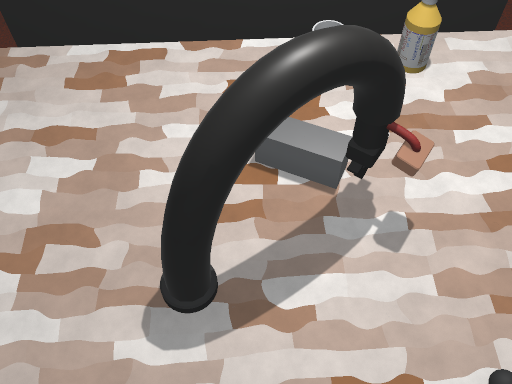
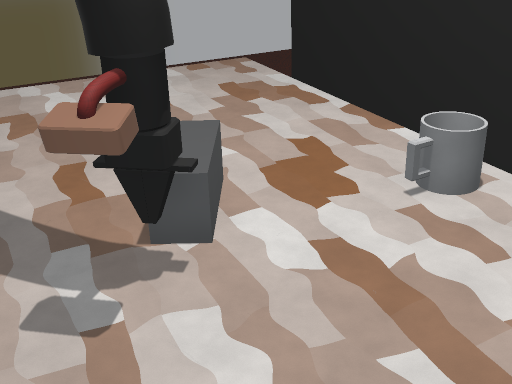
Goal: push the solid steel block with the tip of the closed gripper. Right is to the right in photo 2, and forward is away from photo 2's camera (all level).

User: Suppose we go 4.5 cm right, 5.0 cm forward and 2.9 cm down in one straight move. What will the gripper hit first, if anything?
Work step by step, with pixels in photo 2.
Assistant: Path of the gripper's tip: (152, 220) to (205, 221)
Height above the table: 4.4 cm to 1.5 cm
After 2.7 cm, a finger hits the solid steel block at (150, 174).
Answer: The solid steel block
